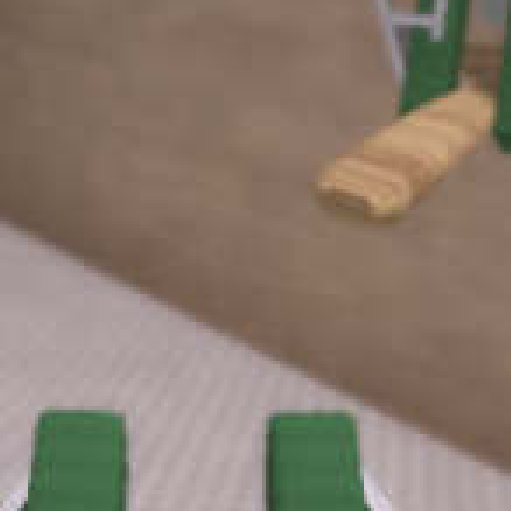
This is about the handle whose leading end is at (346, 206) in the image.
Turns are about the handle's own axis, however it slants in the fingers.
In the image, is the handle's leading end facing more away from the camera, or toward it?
Toward
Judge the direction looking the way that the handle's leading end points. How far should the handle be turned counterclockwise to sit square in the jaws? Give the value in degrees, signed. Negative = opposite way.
-11
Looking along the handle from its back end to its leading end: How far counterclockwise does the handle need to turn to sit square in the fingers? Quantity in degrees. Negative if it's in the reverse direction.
-11
